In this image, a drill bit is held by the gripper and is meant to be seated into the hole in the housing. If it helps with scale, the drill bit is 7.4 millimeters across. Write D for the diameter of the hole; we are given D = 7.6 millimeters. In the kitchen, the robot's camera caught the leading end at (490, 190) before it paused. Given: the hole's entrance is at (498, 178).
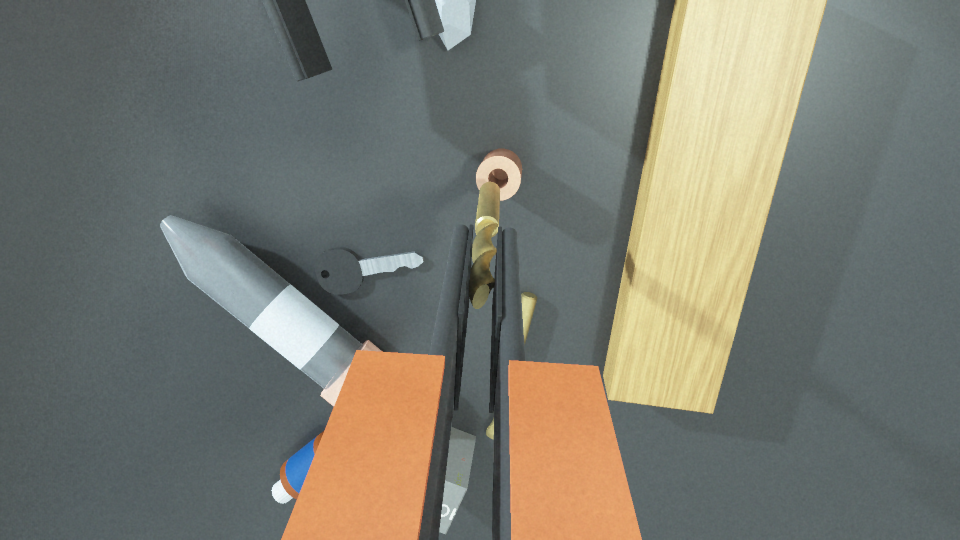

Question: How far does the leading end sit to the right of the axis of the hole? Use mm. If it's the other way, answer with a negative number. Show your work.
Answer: Leading end at (490, 190), hole at (498, 178)
Gap along the axis ≈ 12.1 mm
Pushed straight in, it lands at (492, 184)
Its miss has a component of 5.6 px to the left
Scale that way ≈ 2.63 px/mm
Offset = 5.6 / 2.63 = 2.1 mm
Answer: -2.1

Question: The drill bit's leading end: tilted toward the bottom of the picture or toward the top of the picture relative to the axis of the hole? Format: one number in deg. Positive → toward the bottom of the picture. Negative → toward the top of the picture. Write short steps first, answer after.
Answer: Leading end at (490, 190)
50 mm back along its center line: (484, 249)
If it were straight, that would be at (475, 226)
The difference has a component of 23.2 px toward the bottom of the picture
At about 3.46 px/mm, that's 23.2 / 3.46 = 6.7 mm
Its back end leans asin(6.7 / 50) = 8° that way, so its leading end points toward the top of the picture
Answer: -8

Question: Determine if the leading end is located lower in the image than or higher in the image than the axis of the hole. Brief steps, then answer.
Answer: Leading end at (490, 190), hole at (498, 178)
Gap along the axis ≈ 12.1 mm
Pushed straight in, it lands at (492, 184)
Its miss has a component of 6.1 px toward the bottom of the picture
Scale that way ≈ 2.63 px/mm
Offset = 6.1 / 2.63 = 2.3 mm
Answer: Lower

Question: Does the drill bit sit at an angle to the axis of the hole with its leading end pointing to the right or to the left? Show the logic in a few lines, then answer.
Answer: Leading end at (490, 190)
50 mm back along its center line: (484, 249)
If it were straight, that would be at (475, 226)
The difference has a component of 9.2 px to the right
At about 3.58 px/mm, that's 9.2 / 3.58 = 2.6 mm
Its back end leans asin(2.6 / 50) = 3° that way, so its leading end points to the left
Answer: Left

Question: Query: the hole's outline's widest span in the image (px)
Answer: 20 px

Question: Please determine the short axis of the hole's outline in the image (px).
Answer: 20 px

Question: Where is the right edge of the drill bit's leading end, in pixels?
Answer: (498, 190)

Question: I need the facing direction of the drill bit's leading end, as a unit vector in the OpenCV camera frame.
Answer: [0.04, -0.45, 0.89]

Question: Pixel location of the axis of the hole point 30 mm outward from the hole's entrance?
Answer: (492, 194)
